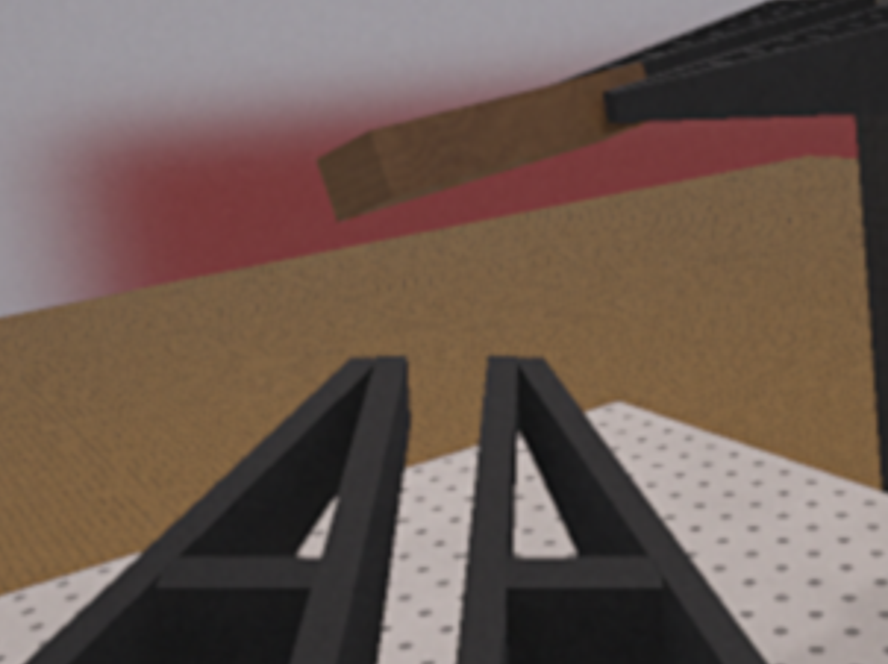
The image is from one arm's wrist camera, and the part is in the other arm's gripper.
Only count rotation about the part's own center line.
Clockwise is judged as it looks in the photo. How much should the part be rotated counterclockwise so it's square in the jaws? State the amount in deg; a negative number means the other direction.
-15.7
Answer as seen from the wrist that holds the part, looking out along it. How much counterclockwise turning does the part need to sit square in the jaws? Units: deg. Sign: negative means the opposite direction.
15.7
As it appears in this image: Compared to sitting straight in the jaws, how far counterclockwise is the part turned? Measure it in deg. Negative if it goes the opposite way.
15.7
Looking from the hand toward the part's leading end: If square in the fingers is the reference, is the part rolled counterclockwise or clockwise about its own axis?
clockwise
